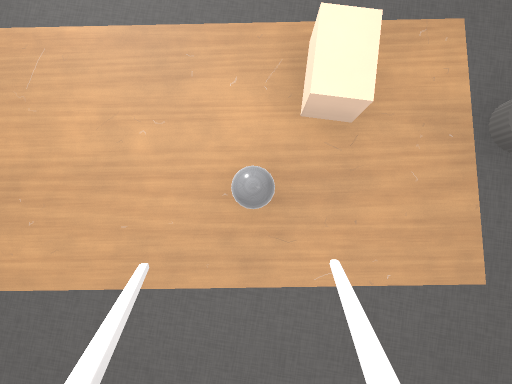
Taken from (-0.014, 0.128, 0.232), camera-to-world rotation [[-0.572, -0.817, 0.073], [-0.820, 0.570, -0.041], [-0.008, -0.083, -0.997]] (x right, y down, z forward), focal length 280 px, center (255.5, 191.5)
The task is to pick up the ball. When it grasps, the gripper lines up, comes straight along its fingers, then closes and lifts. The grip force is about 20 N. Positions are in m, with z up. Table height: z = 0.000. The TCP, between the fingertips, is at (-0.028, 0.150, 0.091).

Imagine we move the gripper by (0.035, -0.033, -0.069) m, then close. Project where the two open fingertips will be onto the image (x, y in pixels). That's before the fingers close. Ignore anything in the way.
(195, 185) and (314, 183)

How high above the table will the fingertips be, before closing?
0.022 m

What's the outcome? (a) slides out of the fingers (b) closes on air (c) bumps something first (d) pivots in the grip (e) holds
e

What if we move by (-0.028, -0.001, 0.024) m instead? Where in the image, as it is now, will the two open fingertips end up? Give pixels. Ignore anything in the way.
(164, 333) and (388, 329)

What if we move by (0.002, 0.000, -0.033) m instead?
(168, 253) and (314, 251)

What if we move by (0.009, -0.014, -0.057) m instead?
(189, 228) and (317, 225)
